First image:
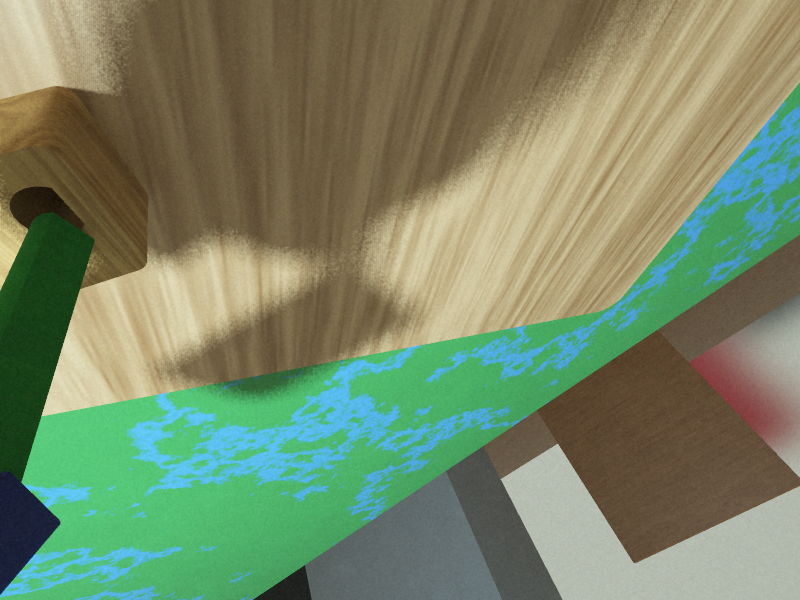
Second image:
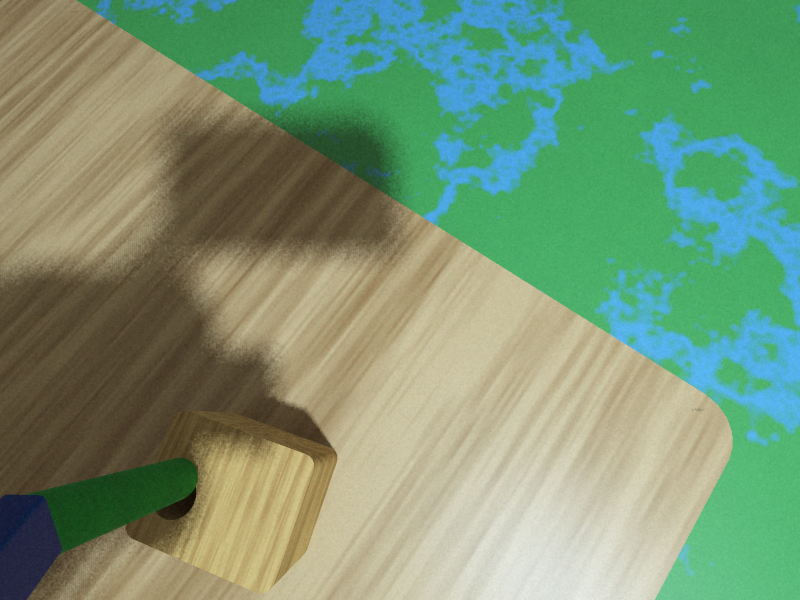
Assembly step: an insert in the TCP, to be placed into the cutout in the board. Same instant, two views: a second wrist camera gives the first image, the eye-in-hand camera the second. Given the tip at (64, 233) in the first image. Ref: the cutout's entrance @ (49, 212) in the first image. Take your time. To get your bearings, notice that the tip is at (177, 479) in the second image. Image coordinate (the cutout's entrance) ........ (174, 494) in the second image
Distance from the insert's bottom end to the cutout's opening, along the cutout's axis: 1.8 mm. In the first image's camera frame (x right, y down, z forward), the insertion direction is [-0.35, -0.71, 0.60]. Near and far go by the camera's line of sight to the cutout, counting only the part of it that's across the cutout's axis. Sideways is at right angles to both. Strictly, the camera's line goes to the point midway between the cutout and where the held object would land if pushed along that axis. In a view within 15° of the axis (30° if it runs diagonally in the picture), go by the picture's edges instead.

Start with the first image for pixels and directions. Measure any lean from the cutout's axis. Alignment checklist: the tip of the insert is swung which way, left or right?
right
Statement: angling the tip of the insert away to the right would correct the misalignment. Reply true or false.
false
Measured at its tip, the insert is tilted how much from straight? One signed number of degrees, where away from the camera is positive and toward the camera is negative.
-4°
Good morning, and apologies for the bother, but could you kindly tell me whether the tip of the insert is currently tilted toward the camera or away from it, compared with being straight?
Toward
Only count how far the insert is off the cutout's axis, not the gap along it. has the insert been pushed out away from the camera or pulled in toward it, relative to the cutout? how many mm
pushed out away from the camera, 3.1 mm
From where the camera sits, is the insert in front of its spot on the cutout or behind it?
behind
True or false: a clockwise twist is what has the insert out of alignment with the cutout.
False
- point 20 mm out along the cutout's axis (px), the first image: (32, 277)
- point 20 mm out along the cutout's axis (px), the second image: (120, 510)
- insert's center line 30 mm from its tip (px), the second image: (102, 504)
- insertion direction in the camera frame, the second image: [0.08, 0.28, 0.96]
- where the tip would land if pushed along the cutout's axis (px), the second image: (181, 478)
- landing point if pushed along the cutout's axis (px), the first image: (65, 228)
